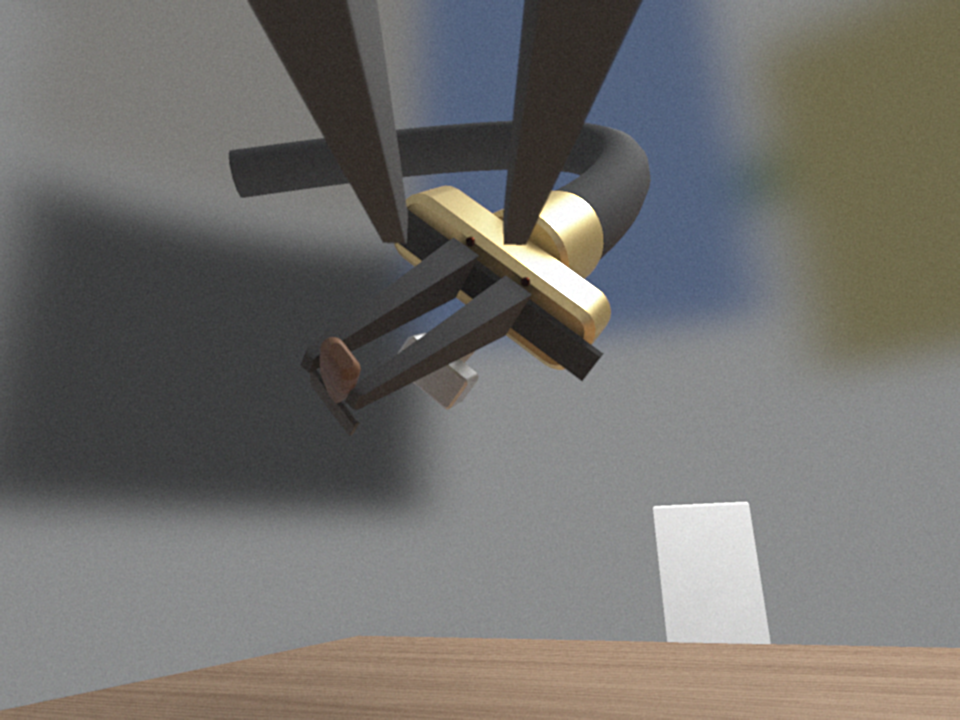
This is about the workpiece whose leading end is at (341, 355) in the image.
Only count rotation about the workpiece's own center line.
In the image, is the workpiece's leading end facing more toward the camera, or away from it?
toward

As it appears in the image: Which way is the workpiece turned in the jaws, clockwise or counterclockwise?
clockwise

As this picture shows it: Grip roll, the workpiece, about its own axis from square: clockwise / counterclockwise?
clockwise
